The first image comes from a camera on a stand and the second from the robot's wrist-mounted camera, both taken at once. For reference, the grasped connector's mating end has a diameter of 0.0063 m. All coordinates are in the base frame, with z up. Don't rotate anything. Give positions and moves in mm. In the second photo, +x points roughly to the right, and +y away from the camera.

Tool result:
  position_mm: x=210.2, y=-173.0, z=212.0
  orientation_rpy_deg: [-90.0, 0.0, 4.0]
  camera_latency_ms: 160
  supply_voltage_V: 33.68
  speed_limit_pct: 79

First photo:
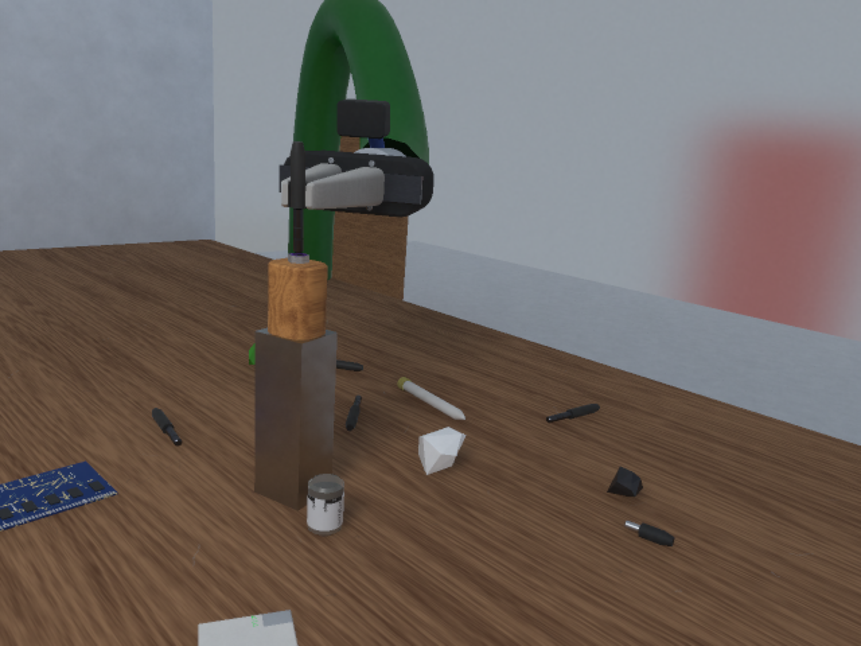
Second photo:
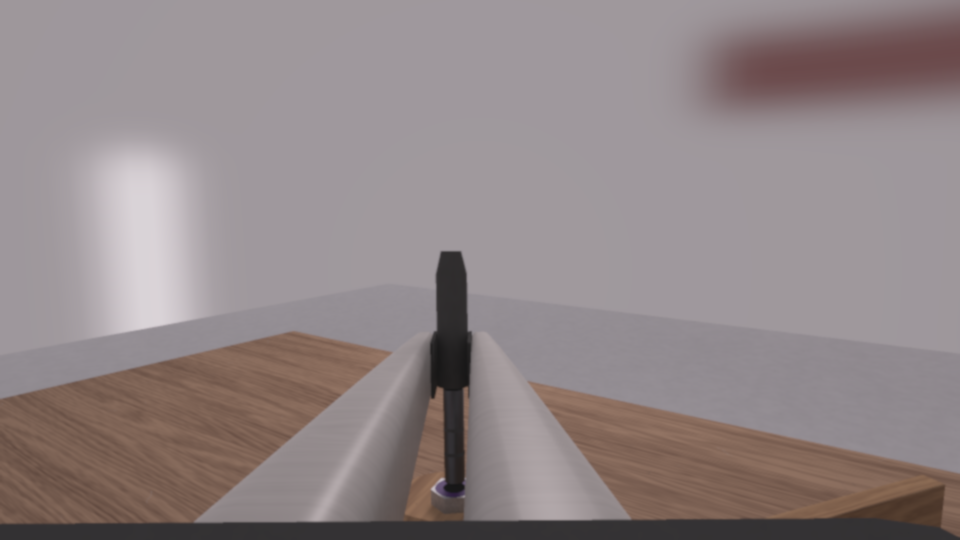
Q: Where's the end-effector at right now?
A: x=210.2, y=-173.0, z=212.0
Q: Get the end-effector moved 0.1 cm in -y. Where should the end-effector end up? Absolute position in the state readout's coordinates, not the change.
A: x=210.2, y=-174.0, z=212.0
